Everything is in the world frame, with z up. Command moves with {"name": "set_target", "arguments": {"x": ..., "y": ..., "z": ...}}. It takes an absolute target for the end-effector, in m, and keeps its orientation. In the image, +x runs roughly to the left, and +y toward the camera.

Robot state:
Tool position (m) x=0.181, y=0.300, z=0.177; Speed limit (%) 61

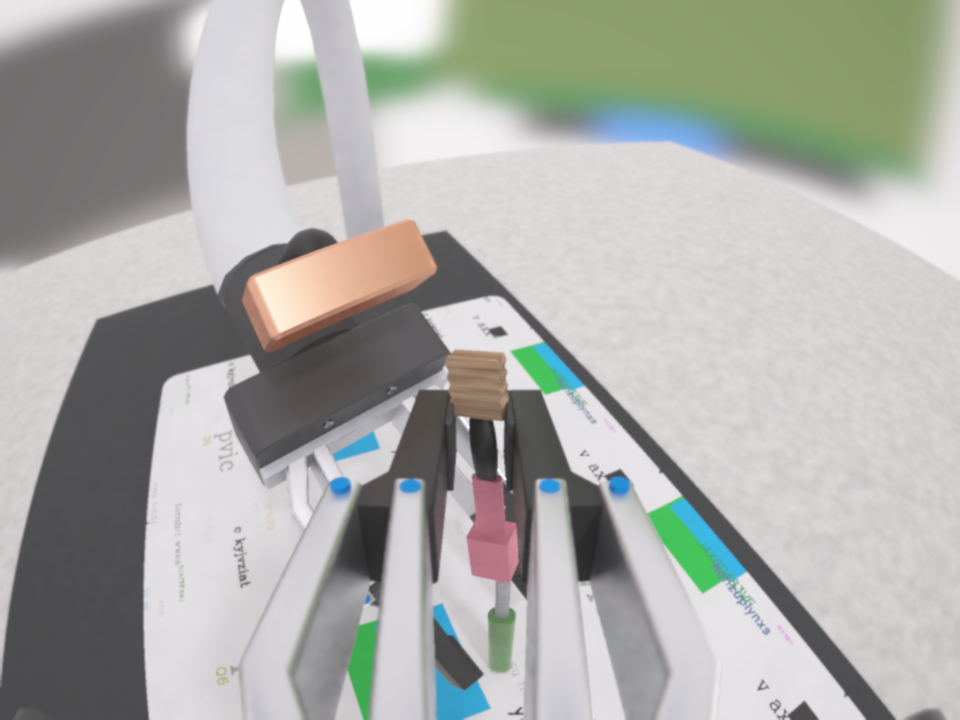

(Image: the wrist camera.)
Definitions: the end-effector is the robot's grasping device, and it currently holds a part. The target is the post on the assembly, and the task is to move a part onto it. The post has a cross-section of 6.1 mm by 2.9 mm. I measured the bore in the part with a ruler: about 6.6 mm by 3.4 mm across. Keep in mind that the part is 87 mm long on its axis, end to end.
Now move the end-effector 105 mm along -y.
{"name": "set_target", "arguments": {"x": 0.181, "y": 0.195, "z": 0.177}}
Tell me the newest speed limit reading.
61%
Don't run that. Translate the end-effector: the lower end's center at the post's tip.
{"name": "set_target", "arguments": {"x": 0.178, "y": 0.300, "z": 0.166}}
